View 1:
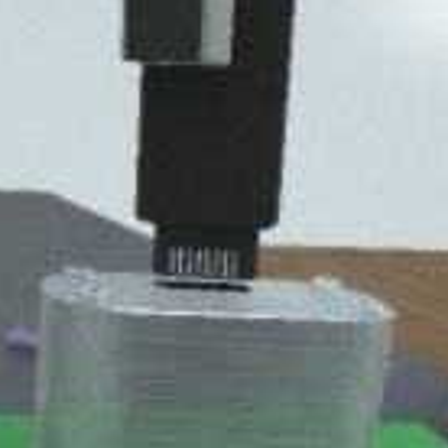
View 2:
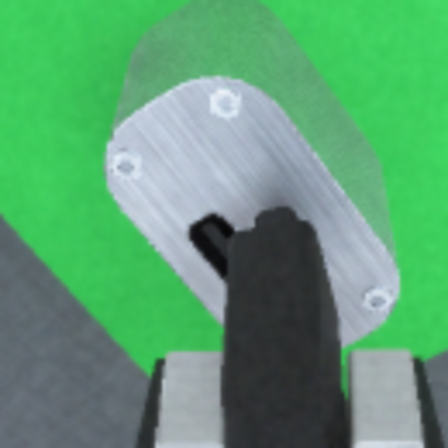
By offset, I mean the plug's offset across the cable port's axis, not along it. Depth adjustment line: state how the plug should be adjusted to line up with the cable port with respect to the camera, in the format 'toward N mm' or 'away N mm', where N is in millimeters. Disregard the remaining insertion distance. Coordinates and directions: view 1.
away 8.6 mm
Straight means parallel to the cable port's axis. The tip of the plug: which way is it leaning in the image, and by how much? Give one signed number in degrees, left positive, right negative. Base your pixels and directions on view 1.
-2°
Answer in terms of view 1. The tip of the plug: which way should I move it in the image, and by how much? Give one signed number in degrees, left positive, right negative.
2°
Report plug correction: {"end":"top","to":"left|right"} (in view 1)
{"end":"top","to":"right"}
